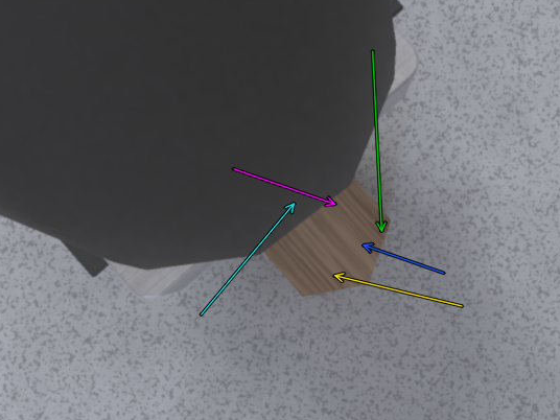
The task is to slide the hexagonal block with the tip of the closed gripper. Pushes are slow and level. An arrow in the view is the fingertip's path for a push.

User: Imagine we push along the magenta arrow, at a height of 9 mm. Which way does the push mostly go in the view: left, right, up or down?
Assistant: right

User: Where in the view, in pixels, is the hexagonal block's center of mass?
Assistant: (324, 233)

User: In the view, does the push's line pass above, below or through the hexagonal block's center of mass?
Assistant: Above it

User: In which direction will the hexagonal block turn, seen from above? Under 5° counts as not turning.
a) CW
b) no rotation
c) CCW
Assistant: a
